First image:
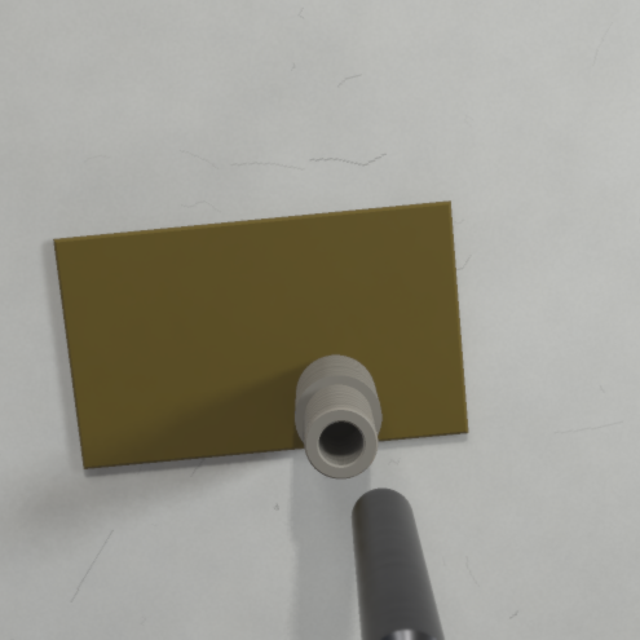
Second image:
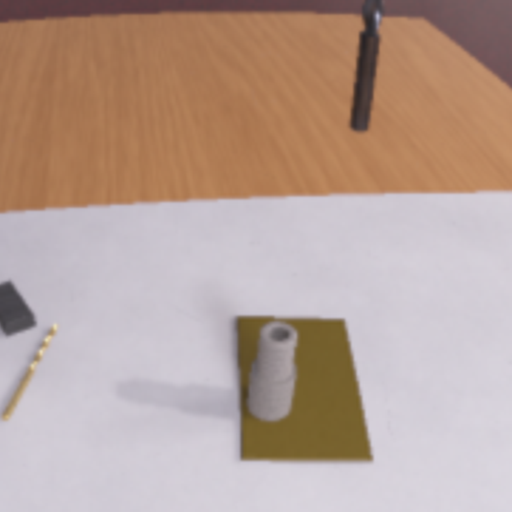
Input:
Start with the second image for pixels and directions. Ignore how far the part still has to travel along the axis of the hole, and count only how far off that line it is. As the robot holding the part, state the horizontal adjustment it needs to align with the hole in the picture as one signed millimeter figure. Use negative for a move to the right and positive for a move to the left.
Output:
+18.4 mm

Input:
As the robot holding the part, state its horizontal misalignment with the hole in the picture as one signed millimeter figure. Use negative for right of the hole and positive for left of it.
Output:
-18.4 mm

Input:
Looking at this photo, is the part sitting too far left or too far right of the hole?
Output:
It's sitting too far right.
